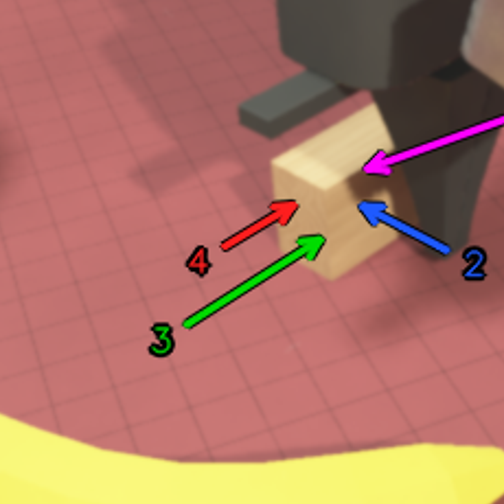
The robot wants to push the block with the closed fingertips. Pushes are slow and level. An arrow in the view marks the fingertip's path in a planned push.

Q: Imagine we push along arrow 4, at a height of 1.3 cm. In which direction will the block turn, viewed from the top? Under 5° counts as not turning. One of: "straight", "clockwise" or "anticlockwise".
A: clockwise
